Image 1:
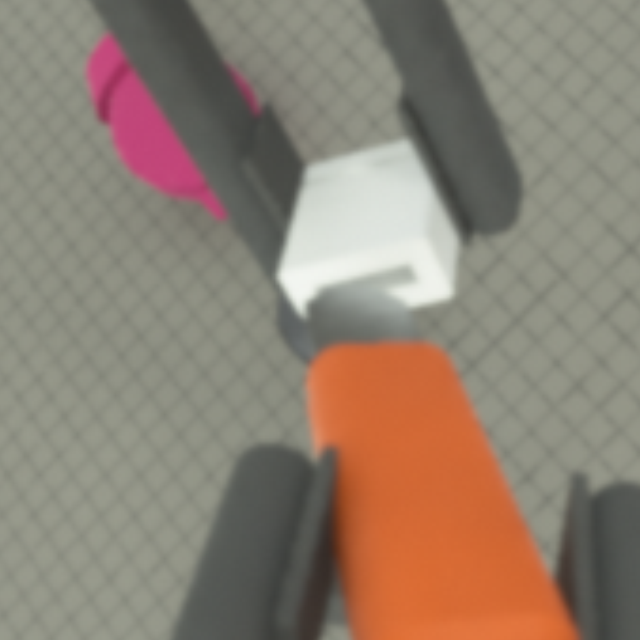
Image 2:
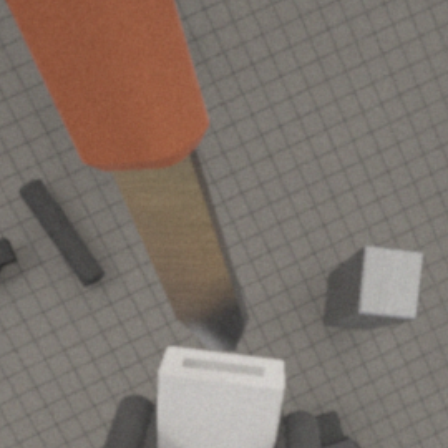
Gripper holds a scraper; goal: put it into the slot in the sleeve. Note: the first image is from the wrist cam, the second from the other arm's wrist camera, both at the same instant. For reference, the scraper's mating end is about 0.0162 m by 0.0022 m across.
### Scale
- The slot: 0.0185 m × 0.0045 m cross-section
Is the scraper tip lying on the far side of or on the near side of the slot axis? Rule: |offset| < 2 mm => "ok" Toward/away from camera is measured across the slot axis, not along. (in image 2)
near side
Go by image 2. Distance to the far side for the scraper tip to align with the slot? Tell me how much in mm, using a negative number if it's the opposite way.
5
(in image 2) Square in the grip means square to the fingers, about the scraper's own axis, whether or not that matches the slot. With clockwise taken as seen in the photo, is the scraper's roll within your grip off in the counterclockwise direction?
Yes
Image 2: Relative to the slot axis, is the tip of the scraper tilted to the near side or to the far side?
far side
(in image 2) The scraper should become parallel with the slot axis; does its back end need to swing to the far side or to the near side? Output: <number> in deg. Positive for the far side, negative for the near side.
13
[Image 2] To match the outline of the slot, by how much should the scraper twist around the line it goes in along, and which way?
Anticlockwise, 24°.
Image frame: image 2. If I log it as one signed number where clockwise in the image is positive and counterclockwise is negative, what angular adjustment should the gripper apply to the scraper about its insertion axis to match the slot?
-24°
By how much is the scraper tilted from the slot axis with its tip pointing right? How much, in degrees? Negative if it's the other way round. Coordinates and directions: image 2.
21
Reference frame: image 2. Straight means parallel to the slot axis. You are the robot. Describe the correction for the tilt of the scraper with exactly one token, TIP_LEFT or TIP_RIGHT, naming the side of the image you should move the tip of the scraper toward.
TIP_LEFT
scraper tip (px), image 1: (349, 289)
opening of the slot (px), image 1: (365, 285)
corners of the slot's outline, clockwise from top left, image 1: (311, 287), (410, 262), (420, 282), (322, 306)
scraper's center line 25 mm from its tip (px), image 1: (367, 345)
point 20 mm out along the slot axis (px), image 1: (351, 364)
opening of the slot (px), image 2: (224, 367)
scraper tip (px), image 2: (223, 349)
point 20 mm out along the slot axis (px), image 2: (232, 280)
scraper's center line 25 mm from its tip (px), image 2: (182, 241)
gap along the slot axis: 7 mm
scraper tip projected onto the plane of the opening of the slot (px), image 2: (221, 378)
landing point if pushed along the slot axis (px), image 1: (354, 262)
